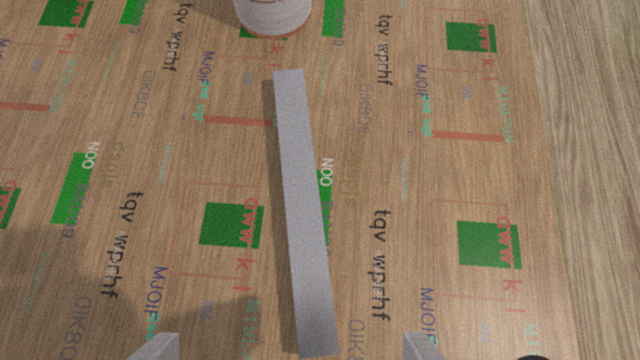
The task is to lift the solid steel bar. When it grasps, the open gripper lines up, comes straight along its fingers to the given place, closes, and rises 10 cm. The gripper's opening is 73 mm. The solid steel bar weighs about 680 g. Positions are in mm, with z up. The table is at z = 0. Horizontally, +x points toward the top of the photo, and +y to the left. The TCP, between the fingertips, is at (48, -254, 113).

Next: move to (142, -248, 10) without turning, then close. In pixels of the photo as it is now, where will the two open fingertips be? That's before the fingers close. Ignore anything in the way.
(245, 186) and (350, 186)

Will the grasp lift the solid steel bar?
Yes
